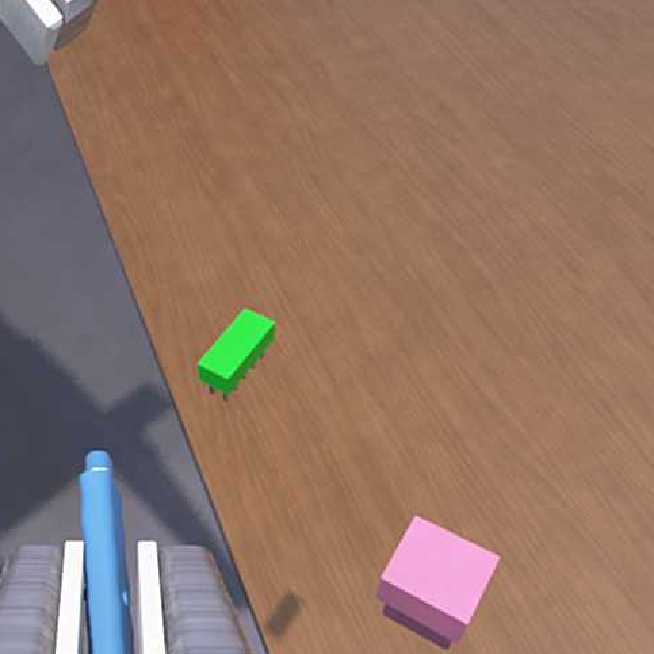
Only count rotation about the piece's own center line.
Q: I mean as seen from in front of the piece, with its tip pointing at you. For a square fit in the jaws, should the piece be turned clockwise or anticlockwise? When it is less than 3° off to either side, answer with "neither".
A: Anticlockwise
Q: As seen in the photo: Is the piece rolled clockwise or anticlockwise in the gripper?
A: Anticlockwise
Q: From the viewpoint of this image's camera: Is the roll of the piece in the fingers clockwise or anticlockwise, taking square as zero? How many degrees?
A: Anticlockwise, 16°
